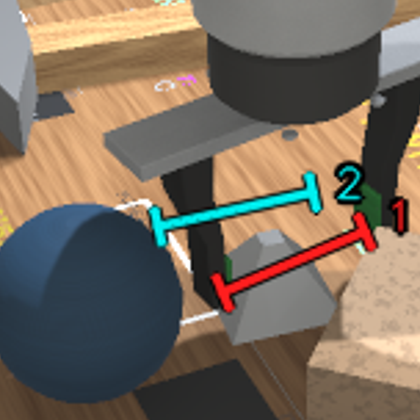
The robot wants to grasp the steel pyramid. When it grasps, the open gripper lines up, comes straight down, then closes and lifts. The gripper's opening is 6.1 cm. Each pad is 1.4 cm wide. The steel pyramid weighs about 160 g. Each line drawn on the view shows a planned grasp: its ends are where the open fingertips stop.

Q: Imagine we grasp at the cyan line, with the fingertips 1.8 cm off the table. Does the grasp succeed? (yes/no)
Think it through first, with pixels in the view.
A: Open fingertips: (158, 226) and (312, 192)
Way in: clear.
Between the pads: nothing. They close 1.5 cm to the side of it.
Answer: no
